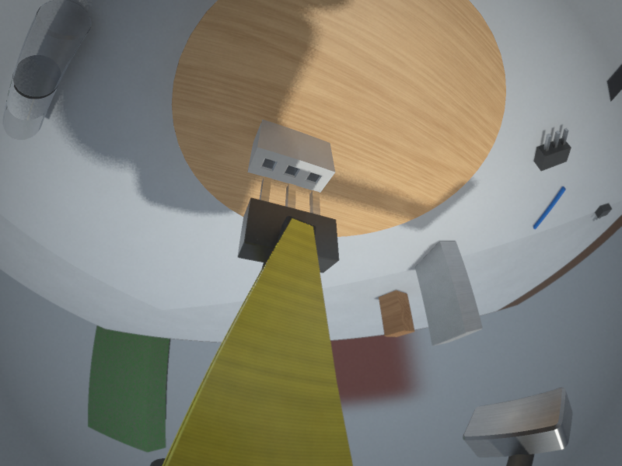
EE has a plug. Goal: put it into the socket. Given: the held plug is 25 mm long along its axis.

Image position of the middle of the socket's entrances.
(291, 171)
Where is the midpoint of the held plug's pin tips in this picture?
(291, 186)
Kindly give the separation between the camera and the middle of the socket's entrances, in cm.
8.4 cm
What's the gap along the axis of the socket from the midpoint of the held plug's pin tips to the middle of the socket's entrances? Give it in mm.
6.8 mm
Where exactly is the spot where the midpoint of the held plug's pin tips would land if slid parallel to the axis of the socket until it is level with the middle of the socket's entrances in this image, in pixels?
(291, 172)
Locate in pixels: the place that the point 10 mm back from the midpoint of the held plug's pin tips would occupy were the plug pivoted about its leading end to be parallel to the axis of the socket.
(291, 211)
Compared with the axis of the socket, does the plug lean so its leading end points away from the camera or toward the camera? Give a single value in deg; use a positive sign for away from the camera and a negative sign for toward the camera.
-2
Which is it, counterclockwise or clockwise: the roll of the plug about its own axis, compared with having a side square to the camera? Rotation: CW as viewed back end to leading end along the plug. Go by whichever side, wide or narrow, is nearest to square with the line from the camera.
Clockwise
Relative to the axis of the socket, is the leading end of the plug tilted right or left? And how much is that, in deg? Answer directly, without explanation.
Right, 2°
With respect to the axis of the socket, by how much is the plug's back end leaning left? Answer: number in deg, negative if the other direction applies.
2
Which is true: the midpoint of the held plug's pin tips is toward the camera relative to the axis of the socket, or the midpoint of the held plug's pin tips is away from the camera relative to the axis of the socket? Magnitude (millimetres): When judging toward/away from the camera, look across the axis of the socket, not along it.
Away, 0.2 mm
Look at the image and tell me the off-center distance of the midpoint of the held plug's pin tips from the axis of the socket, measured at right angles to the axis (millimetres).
0.3 mm
